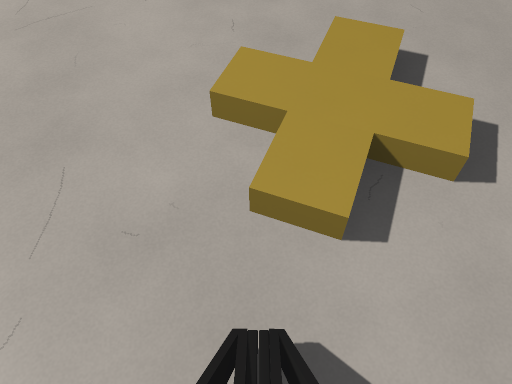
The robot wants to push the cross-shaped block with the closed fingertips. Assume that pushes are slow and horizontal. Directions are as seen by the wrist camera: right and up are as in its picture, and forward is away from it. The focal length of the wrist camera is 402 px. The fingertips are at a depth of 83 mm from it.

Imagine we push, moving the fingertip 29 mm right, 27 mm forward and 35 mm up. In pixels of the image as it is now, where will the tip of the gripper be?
[362, 175]

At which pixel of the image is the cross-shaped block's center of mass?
[337, 107]

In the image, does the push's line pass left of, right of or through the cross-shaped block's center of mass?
Right of it

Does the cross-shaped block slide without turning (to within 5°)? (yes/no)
no
